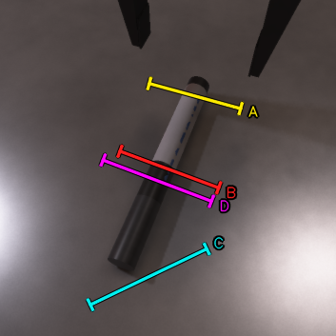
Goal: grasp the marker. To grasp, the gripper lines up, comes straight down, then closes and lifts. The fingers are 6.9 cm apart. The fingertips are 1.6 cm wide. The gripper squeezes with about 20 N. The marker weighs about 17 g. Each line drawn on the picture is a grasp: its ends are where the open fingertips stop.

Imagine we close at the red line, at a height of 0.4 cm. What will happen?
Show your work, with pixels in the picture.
Open fingertips: [119, 151] and [218, 187]
Way in: clear.
The fingers overlap it by 1.2 cm from their tips.
Width at the pads: 1.6 cm
Once gripped, the pads press on it head-on.
Weight: about 17 g
Center of mass: [165, 162], 0.2 cm horizontally from the middle of where it's gripped
The pads can hold that.
Answer: It's held firmly, and lifts cleanly.
